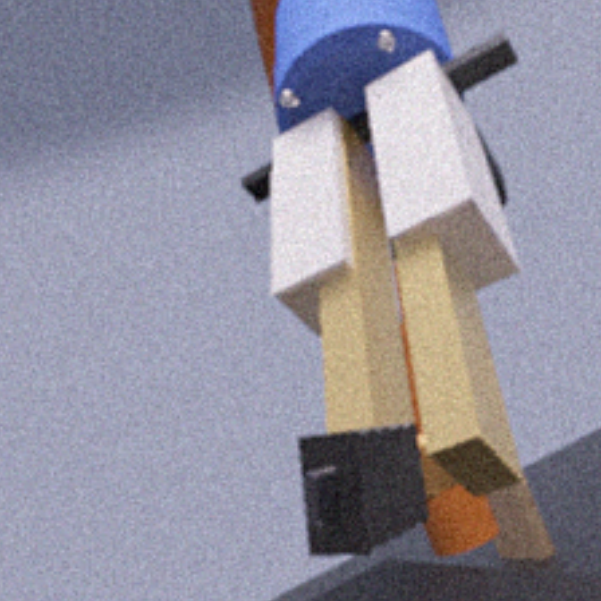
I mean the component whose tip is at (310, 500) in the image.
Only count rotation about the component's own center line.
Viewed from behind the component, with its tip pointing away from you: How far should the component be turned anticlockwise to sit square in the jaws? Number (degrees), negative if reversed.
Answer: -13
